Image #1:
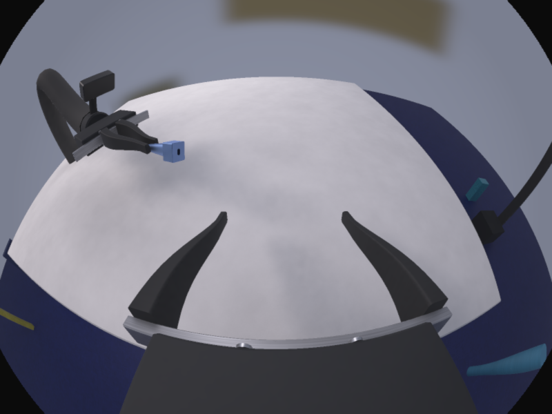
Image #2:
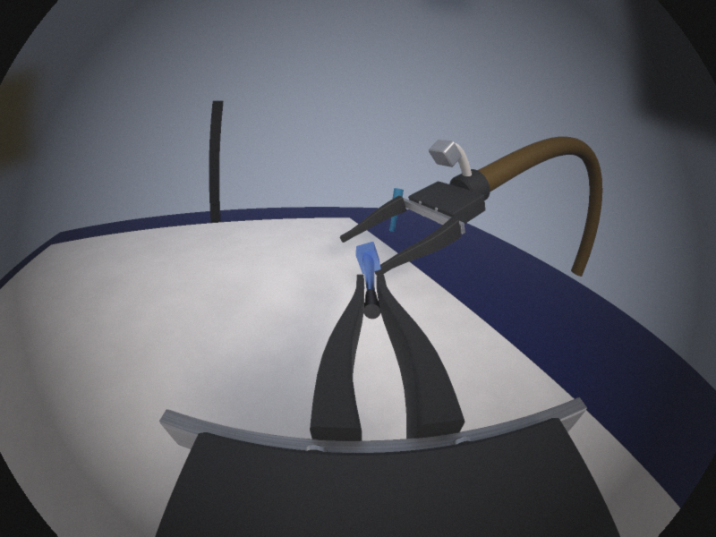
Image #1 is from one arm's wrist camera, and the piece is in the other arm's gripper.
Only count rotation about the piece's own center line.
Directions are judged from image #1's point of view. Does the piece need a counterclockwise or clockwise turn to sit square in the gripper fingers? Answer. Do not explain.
Counterclockwise
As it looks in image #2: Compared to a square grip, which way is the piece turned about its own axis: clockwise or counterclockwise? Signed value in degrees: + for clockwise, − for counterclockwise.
-18
